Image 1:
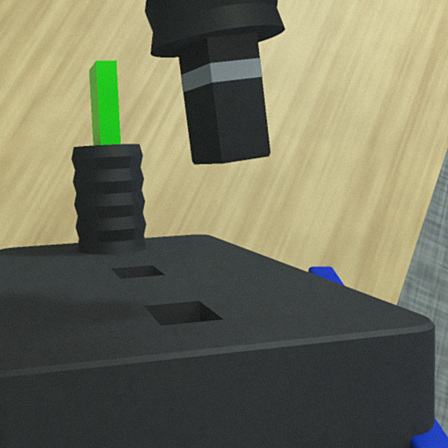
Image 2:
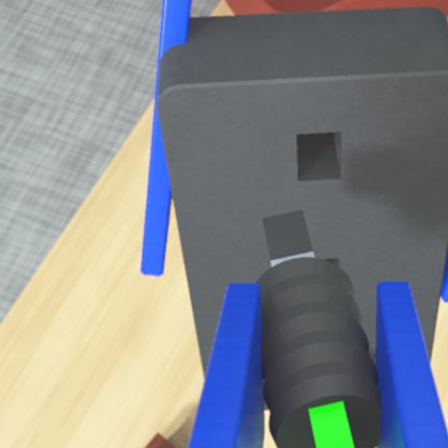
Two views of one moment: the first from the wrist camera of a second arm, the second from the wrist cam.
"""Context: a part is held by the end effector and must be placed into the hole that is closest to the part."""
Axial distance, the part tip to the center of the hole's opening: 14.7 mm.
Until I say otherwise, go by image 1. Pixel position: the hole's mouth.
[181, 312]

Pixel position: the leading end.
[230, 160]

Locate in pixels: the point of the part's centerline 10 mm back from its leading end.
[217, 56]

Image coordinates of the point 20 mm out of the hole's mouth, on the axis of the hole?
[172, 108]

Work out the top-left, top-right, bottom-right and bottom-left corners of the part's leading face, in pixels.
[192, 164], [236, 158], [271, 156], [222, 163]

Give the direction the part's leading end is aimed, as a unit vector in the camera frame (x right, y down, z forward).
[0.14, 0.98, 0.13]

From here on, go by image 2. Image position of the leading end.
[286, 233]

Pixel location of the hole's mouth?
[319, 157]

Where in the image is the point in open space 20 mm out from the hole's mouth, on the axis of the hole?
[334, 264]

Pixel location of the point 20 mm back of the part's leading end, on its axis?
[315, 362]

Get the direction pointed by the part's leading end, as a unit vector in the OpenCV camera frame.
[-0.20, -0.70, 0.69]

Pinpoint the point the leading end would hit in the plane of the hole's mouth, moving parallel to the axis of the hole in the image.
[279, 157]

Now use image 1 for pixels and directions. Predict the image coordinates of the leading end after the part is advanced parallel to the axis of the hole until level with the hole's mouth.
[234, 308]

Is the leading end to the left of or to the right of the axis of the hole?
right

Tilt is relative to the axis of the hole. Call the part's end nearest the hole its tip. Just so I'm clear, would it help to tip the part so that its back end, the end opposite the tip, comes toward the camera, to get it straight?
No

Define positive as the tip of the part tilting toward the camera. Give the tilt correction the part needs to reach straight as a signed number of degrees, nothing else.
2

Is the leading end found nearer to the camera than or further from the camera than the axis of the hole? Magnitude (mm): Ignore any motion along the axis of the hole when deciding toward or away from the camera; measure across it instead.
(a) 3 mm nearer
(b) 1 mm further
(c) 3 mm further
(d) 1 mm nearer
b

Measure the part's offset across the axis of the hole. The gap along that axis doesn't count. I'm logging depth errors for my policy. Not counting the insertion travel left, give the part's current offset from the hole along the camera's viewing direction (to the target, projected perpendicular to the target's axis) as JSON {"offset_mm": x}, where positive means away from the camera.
{"offset_mm": 1}

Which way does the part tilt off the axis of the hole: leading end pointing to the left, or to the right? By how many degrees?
right, 5 deg

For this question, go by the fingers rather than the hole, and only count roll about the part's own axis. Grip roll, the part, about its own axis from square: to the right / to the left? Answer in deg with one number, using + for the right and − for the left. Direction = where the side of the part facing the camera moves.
6

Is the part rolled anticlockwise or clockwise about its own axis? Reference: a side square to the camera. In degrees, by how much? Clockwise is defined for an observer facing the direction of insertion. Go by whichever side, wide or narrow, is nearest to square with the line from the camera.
anticlockwise, 25 deg

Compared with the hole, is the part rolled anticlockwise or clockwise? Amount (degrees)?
anticlockwise, 6 deg
